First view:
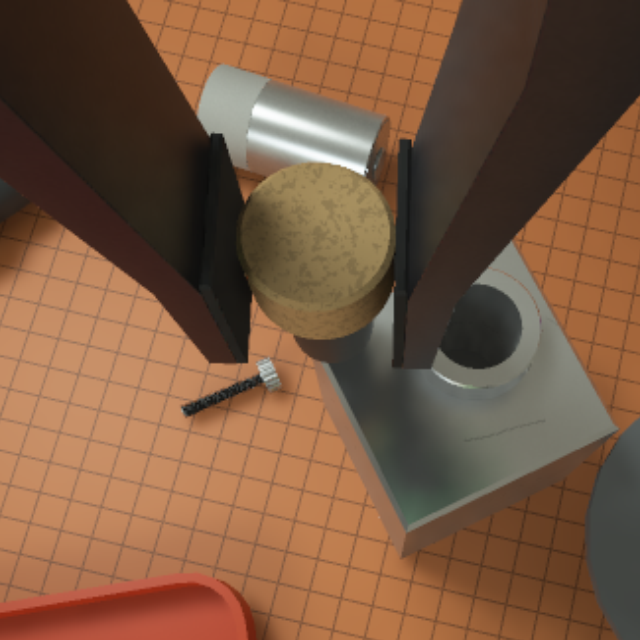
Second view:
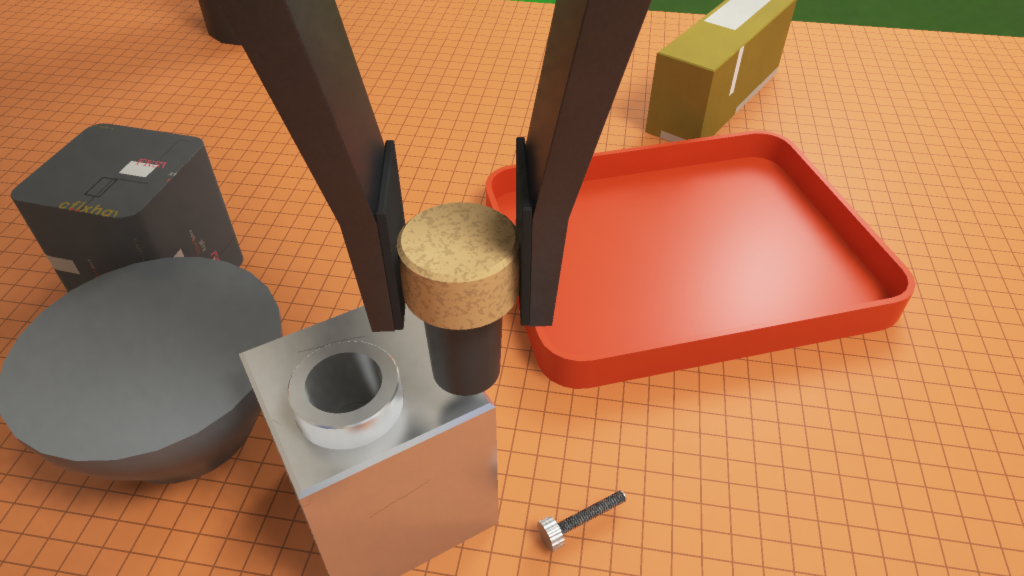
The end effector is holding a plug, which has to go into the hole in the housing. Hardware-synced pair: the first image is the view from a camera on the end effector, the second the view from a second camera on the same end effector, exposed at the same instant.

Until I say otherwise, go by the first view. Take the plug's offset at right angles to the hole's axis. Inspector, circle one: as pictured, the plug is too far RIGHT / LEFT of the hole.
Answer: Left
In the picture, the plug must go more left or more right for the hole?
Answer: More right
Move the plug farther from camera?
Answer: Yes
